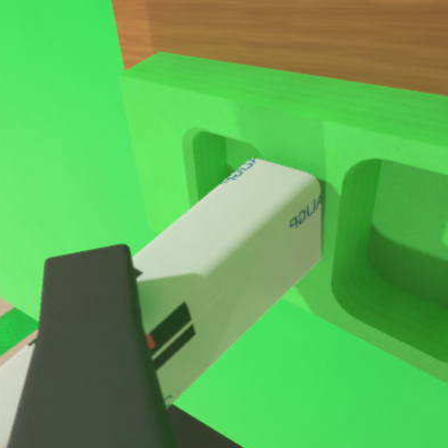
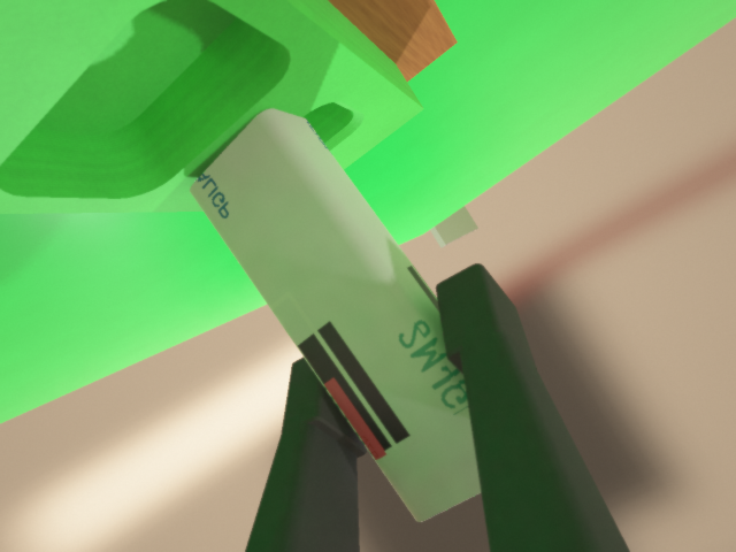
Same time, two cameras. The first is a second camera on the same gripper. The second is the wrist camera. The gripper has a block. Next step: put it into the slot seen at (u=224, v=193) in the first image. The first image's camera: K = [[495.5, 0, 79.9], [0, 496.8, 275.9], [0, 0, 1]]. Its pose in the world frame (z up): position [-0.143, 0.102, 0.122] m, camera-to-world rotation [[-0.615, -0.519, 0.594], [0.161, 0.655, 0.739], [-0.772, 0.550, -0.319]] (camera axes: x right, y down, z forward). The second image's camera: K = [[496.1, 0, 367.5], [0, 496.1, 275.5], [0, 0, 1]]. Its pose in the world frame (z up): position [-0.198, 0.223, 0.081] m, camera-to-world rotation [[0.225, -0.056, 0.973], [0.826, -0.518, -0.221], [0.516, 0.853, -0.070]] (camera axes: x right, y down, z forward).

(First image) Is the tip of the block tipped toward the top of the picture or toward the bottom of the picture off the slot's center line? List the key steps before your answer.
Tip at (284,211)
30 mm back along its center line: (200,286)
If it were straight, that would be at (199,278)
The difference has a component of 7.5 px toward the bottom of the picture
At about 4.43 px/mm, that's 7.5 / 4.43 = 1.7 mm
Its rear end leans asin(1.7 / 30) = 3° that way, so its tip points toward the top of the picture
So: up

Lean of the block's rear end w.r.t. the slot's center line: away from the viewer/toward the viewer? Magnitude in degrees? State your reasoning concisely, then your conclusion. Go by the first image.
If it were straight, the block would be seen about 49° from end-on
It's seen about 53° from end-on
Its rear end leans 53 - 49 = 4° away from the viewer, so its tip points toward the viewer
So: 4° away

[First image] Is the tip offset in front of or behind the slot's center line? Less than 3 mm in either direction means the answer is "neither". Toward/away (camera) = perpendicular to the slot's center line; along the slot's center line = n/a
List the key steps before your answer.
The first image: tip at (284,211), slot at (224,193)
The second image: tip at (249,155), slot at (298,152)
Let g be the gap along the axis, d the offset away from the first image's camera, and s the offset downward in the first image
s ≈ 13.0 mm
In the first image it looks -8.7 mm out along the axis: 0.8 g + 0.6 d - 0.03 s = -8.7
In the second image it looks -9.8 mm across the axis (right is positive): 0.93 d + 0.36 s = -9.8
Solving: g = 1.3 mm, d = -15.6 mm
So: in front

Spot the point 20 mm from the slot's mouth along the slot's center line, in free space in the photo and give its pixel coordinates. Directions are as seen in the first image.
(173,231)

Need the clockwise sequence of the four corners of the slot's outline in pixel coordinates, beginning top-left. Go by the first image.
(185,129), (262,152), (263,256), (196,224)

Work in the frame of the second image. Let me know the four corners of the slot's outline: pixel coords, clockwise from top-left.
(225,185), (325,103), (363,121), (277,189)

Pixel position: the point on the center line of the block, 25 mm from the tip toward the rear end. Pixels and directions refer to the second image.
(312,243)

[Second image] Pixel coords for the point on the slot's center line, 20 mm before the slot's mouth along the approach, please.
(337,216)

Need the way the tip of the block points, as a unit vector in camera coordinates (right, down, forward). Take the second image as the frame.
[-0.58, -0.81, 0.10]

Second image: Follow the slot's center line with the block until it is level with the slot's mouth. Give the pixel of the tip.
(246,150)

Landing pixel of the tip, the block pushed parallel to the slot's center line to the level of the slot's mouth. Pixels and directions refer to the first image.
(287,208)

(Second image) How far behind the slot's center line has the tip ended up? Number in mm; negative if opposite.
-17.3

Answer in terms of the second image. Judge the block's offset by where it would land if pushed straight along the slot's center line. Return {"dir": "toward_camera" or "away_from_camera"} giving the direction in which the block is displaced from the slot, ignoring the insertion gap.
{"dir": "toward_camera"}

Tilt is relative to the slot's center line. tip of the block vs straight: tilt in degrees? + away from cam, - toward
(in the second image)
+2°

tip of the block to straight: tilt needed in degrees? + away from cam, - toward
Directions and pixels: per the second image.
-2°
